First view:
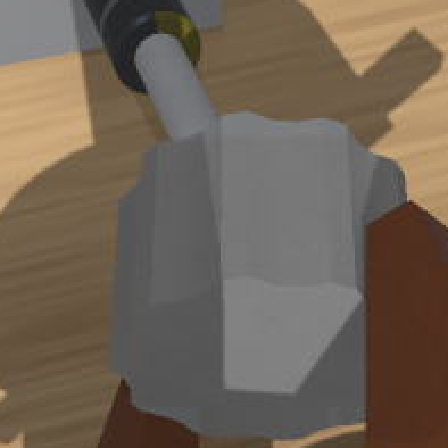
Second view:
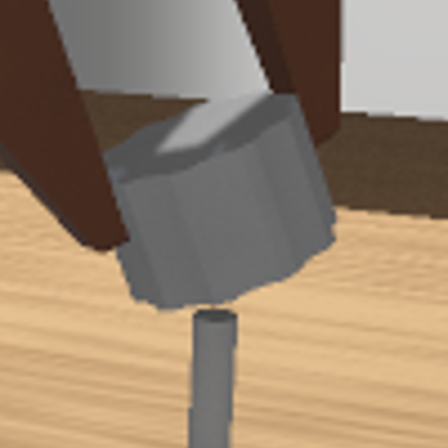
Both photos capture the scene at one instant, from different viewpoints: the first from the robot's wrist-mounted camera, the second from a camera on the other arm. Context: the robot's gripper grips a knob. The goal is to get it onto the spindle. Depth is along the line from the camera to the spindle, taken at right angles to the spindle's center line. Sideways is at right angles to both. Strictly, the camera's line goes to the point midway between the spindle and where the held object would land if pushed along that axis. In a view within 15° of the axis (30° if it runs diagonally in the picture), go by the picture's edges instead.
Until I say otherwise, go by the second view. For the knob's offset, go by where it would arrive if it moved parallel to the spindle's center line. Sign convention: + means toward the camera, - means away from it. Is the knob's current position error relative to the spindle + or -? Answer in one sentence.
The error is -.
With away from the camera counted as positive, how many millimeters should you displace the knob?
-1 mm
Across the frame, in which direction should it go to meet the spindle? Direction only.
left
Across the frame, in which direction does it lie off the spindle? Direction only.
right
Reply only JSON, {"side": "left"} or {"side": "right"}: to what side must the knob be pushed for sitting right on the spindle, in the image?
{"side": "left"}
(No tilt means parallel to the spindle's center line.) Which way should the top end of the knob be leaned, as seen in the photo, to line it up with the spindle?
Right
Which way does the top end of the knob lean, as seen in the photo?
Left
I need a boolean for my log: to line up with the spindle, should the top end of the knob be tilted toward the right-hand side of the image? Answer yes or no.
yes
